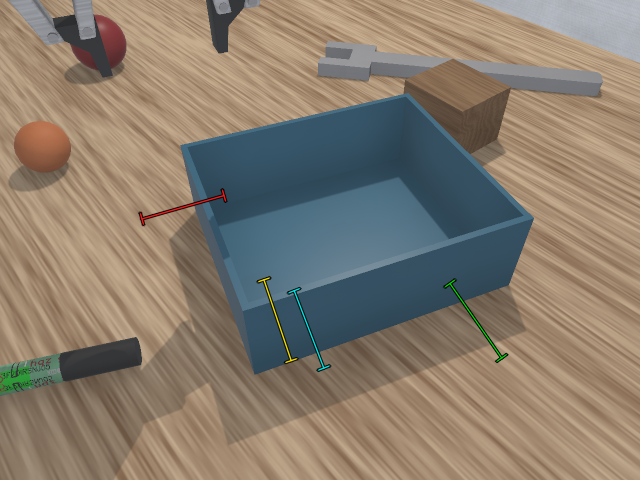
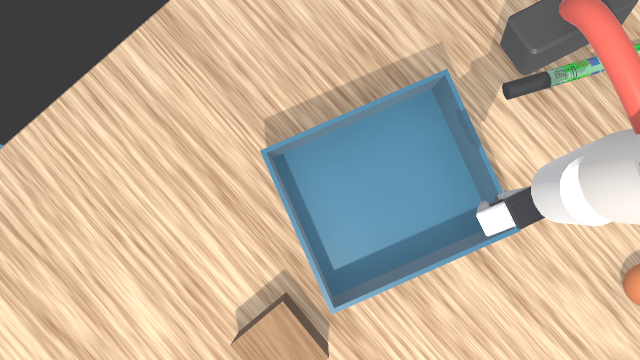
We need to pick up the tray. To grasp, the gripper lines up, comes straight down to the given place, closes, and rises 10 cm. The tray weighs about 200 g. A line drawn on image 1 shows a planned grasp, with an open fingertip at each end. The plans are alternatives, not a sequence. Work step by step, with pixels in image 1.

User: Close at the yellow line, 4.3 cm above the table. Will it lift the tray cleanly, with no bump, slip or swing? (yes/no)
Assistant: Open fingertips: (263, 279) and (291, 360)
Way in: clear.
The fingers overlap it by 1.7 cm from their tips.
Width at the pads: 0.4 cm
Once gripped, the pads press on it head-on.
Weight: about 200 g
Center of mass: (341, 223), 10.0 cm horizontally from the middle of where it's gripped
The pads can hold that.
Answer: yes

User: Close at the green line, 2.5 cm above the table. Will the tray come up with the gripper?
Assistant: Open fingertips: (449, 283) and (501, 357)
Way in: a finger hits the tray at (465, 234).
Answer: No
